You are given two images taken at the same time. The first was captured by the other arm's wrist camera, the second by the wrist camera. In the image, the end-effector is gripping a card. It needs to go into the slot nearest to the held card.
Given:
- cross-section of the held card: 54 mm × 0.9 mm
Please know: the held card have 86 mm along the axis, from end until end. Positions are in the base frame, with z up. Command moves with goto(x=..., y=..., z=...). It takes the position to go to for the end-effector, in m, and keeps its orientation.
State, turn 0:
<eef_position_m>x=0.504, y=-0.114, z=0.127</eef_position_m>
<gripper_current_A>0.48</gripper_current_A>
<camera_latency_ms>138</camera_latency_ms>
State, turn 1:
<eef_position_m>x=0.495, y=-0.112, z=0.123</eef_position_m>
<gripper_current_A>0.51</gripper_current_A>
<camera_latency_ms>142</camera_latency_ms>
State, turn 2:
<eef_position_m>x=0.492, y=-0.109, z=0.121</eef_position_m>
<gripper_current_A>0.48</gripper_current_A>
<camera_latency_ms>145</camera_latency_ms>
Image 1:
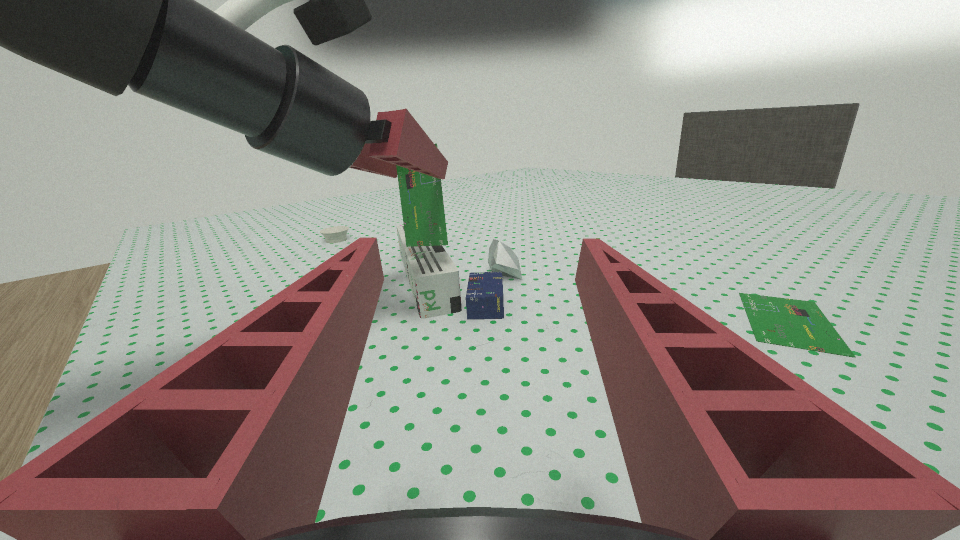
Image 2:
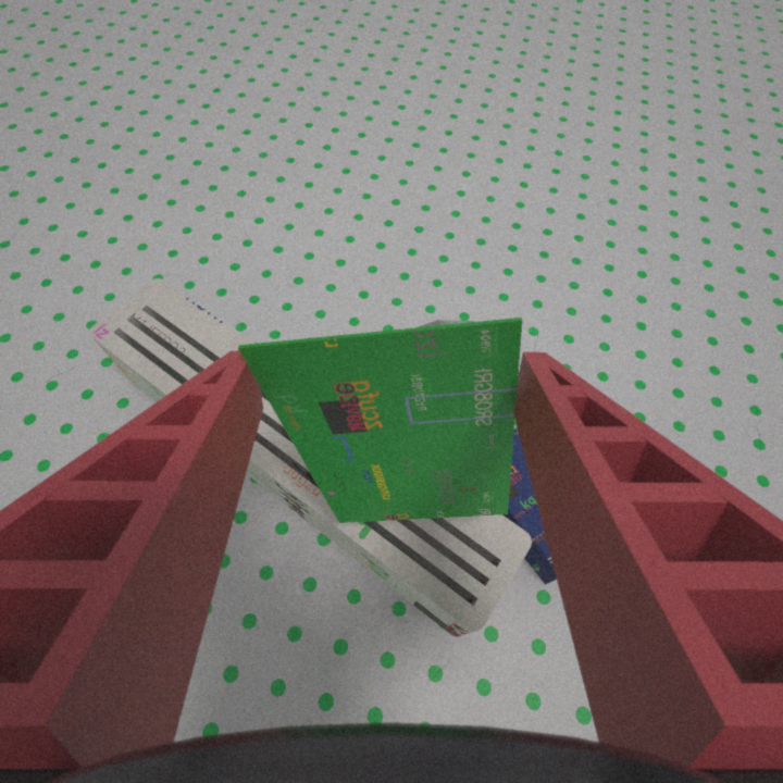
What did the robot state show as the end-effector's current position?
x=0.492, y=-0.109, z=0.121
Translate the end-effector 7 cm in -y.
goto(x=0.492, y=-0.179, z=0.121)
